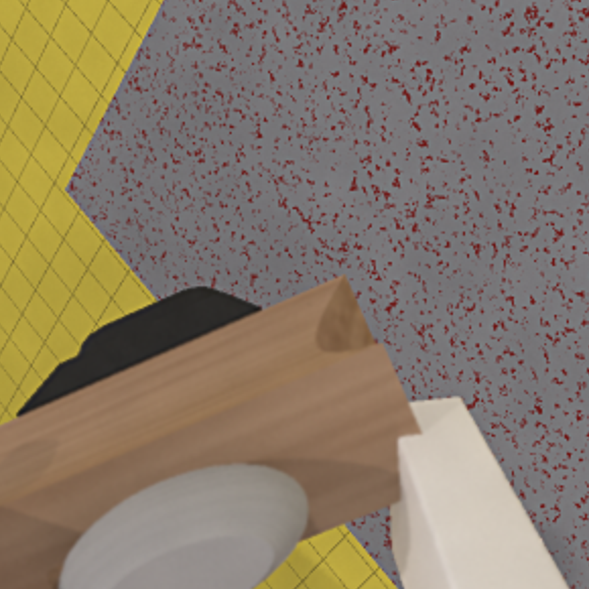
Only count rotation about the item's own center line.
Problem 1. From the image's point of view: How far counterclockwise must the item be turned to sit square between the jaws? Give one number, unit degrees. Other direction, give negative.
-18
